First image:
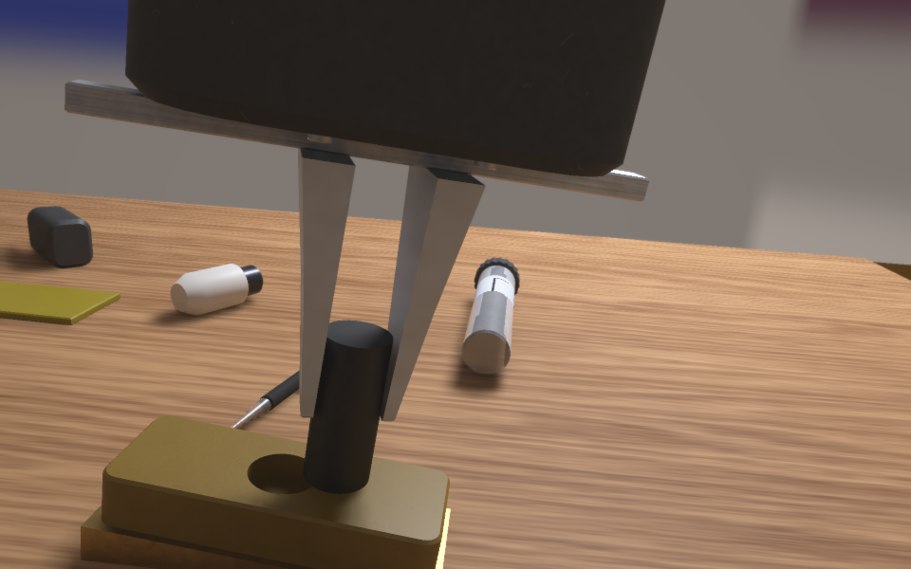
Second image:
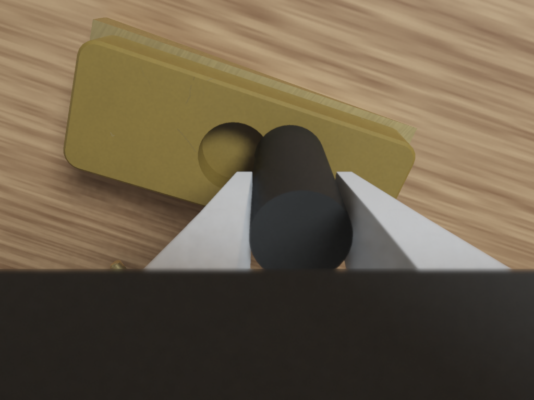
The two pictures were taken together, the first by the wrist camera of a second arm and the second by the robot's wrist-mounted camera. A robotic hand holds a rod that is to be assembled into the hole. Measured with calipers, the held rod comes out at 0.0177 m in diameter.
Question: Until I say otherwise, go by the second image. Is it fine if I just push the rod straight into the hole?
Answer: No. Shift the rod 13.8 mm to the left. Then guide it straight in.
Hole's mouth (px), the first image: (283, 473)
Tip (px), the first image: (336, 474)
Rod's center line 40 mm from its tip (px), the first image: (357, 337)
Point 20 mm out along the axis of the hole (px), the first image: (291, 405)
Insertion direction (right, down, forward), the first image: [-0.18, 0.93, 0.30]
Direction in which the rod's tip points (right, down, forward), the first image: [-0.19, 0.94, 0.30]
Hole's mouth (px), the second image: (234, 157)
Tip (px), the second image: (289, 159)
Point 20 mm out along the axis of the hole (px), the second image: (227, 189)
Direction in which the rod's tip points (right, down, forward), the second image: [0.00, -0.42, 0.91]
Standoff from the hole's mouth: 0.2 mm
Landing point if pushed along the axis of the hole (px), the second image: (289, 159)
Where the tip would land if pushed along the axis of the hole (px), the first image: (336, 474)

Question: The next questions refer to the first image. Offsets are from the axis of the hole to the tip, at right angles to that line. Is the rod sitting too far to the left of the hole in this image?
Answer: No

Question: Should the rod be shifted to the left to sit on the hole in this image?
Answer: Yes
